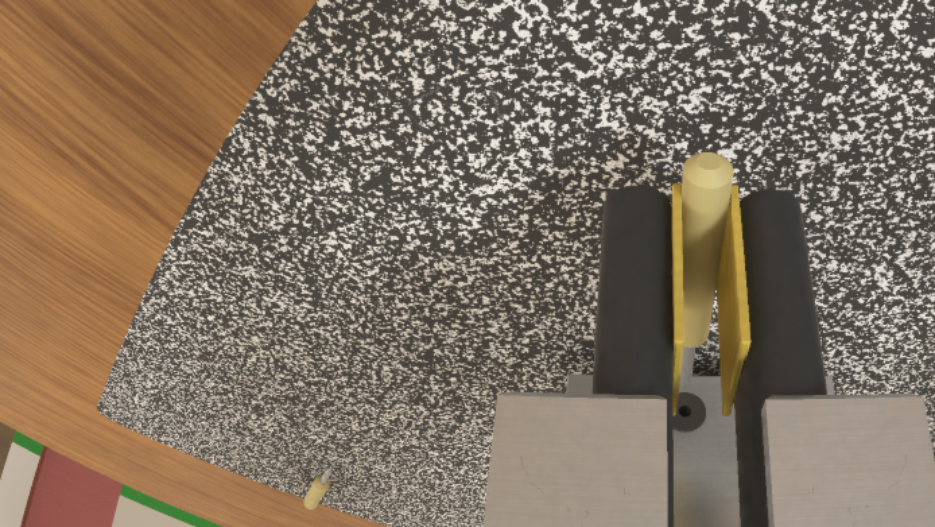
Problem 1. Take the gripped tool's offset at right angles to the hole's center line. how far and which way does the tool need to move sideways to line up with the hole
1 mm right
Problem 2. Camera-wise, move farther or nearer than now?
Farther
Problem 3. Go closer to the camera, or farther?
Farther.
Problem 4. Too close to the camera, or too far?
Too close.
